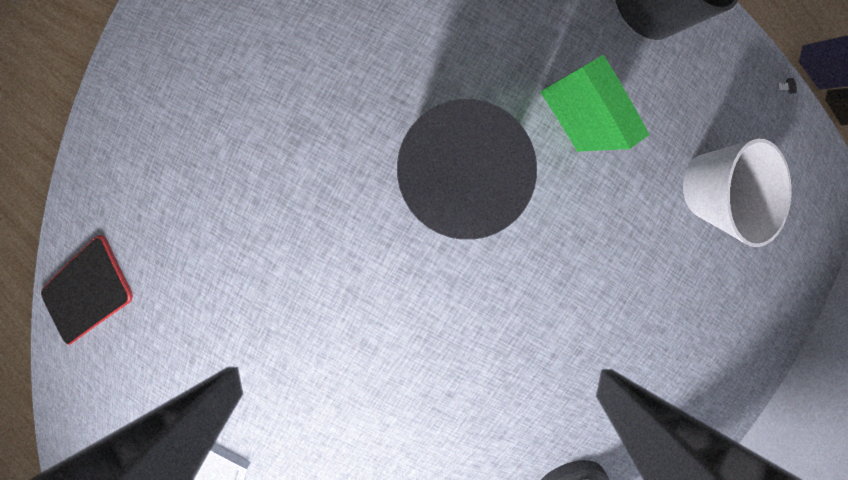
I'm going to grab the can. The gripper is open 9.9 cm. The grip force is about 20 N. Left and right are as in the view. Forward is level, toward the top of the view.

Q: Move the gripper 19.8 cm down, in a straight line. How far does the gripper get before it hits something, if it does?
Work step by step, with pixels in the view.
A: Path of the gripper's tip: (419, 392) to (420, 243)
Height above the table: 22.7 cm to 2.9 cm
Nothing is in the way.
Answer: All the way
